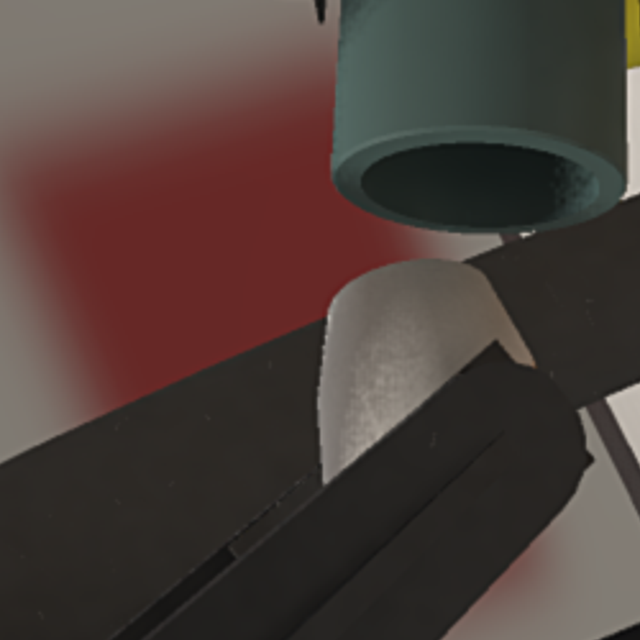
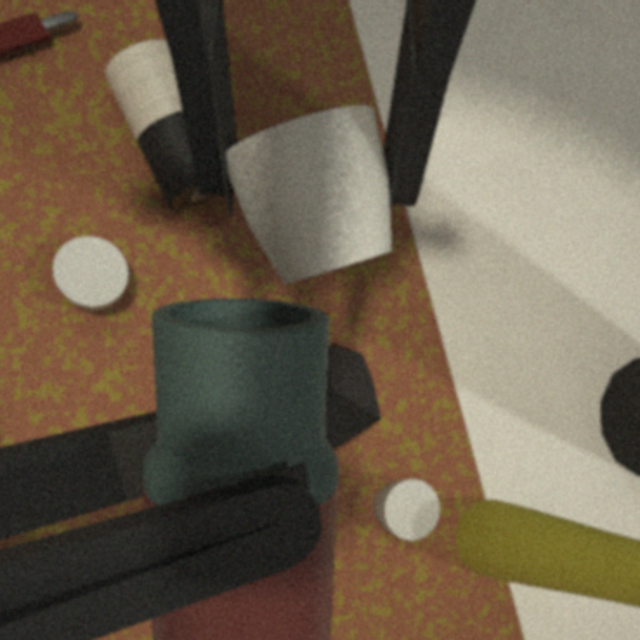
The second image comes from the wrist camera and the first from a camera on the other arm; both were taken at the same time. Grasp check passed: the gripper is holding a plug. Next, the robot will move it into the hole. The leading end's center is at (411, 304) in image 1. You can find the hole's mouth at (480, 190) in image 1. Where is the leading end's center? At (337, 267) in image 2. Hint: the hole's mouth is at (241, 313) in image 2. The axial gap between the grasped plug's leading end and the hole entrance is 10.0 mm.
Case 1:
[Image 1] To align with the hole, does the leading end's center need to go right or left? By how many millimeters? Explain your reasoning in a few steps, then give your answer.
Leading end at (411, 304), hole at (480, 190)
Gap along the axis ≈ 10.0 mm
Pushed straight in, it lands at (413, 231)
Its miss has a component of 65.6 px left
Scale that way ≈ 8.05 px/mm
Offset = 65.6 / 8.05 = 8.1 mm
Answer: Right, 8.1 mm

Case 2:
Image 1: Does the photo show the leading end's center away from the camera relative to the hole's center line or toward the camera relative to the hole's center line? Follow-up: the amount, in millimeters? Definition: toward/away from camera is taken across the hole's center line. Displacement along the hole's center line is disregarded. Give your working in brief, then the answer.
Image 1: leading end at (411, 304), hole at (480, 190)
Image 2: leading end at (337, 267), hole at (241, 313)
Let g be the gap along the axis, d the offset away from image 1's camera, and s the offset to the right in image 1
s ≈ -8.1 mm
In image 1 it looks 15.1 mm out along the axis: 0.94 g + 0.35 d + 0.01 s = 15.1
In image 2 it looks 18.0 mm across the axis (right is positive): 0.98 d - 0.19 s = 18.0
Solving: g = 9.9 mm, d = 16.8 mm
Answer: Away, 16.8 mm

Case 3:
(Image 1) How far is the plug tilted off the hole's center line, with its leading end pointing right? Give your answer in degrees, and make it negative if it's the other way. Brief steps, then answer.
Leading end at (411, 304)
10 mm back along its center line: (424, 372)
If it were straight, that would be at (408, 380)
The difference has a component of 16.9 px right
At about 7.92 px/mm, that's 16.9 / 7.92 = 2.1 mm
Its tail end leans asin(2.1 / 10) = 12° that way, so its leading end points left
Answer: -12

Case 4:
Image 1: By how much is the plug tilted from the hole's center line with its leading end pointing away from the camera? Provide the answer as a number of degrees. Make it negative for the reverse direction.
17

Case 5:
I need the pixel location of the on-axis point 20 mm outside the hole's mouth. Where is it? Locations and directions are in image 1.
(477, 358)

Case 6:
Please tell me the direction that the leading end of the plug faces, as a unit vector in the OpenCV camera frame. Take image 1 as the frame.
[-0.23, -0.86, 0.45]

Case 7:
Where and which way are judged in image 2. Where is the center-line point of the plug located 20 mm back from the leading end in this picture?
(305, 160)

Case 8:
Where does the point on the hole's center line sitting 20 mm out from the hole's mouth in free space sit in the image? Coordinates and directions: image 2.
(241, 206)

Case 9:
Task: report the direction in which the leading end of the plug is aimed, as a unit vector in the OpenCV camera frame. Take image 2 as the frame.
[0.29, 0.93, 0.22]

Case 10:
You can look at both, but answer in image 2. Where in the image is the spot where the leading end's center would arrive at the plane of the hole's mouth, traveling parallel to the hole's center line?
(335, 319)

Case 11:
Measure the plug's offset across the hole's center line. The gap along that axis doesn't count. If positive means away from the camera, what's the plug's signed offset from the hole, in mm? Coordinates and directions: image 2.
-3.6 mm

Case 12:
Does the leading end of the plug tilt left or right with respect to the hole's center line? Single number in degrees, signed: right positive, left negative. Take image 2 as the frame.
19

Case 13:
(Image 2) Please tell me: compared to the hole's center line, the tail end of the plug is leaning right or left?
Left
